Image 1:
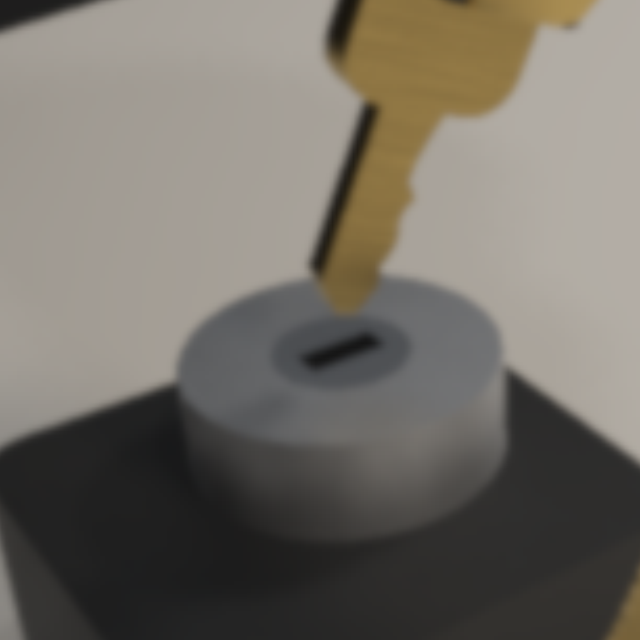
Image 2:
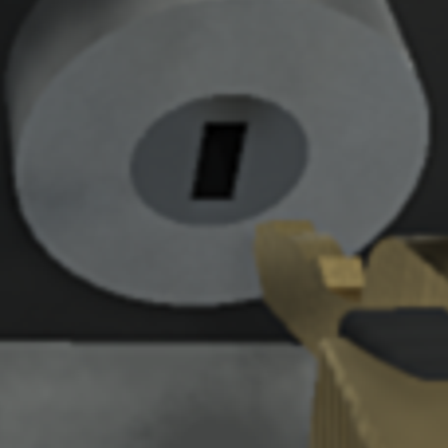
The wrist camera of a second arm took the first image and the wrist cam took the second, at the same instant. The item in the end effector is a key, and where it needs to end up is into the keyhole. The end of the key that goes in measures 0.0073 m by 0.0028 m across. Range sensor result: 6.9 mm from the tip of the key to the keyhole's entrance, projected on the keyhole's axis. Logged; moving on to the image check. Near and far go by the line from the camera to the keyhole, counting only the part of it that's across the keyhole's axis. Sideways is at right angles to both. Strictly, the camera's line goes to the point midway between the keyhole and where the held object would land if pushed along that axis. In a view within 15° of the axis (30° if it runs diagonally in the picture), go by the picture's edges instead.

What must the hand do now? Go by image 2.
Tilt the key's back end 13 degrees left and 19 degrees away from the camera, pivoting on its tip. Move the key 2.4 mm left and 2.4 mm toward the camera. Then guide it straight in.

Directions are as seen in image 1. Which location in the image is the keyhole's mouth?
[341, 351]

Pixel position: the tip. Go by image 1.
[338, 305]

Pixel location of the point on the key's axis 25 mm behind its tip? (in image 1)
[429, 47]

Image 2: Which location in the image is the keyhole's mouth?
[218, 162]

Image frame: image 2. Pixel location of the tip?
[272, 238]

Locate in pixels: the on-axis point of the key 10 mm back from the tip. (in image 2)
[324, 290]

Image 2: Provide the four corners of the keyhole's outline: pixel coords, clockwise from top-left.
[203, 121], [248, 121], [232, 200], [189, 200]

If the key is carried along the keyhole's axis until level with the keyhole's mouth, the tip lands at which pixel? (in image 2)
[256, 177]

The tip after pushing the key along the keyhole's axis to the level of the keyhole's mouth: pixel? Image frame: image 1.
[344, 370]
